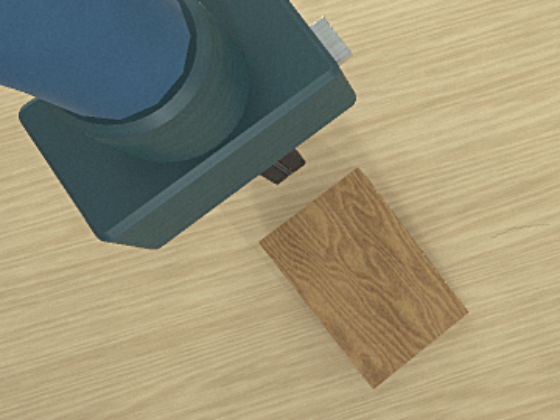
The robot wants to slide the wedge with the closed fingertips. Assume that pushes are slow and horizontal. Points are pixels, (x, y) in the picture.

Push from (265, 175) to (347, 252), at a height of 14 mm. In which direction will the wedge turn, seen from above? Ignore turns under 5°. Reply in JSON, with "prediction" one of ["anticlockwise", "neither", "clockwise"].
{"prediction": "neither"}
